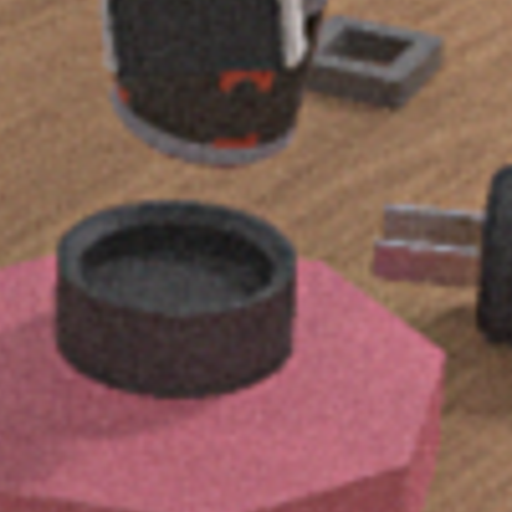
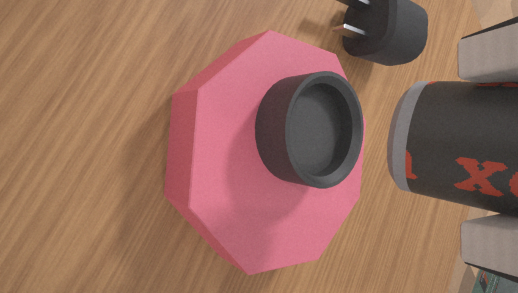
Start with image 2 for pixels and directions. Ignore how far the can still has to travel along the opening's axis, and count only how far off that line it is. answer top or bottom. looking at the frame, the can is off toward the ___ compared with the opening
bottom
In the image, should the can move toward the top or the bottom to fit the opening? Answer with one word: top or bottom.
top
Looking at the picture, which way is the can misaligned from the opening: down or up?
Down
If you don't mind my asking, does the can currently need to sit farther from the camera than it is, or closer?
closer
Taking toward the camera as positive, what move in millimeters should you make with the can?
3.1 mm
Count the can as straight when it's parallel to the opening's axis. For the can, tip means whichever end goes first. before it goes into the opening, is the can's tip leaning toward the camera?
yes
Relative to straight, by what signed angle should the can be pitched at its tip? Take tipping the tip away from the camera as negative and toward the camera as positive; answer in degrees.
-10°
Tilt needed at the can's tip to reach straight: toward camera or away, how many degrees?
Away, 10°
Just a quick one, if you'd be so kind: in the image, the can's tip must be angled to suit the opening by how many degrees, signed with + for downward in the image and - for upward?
+5°
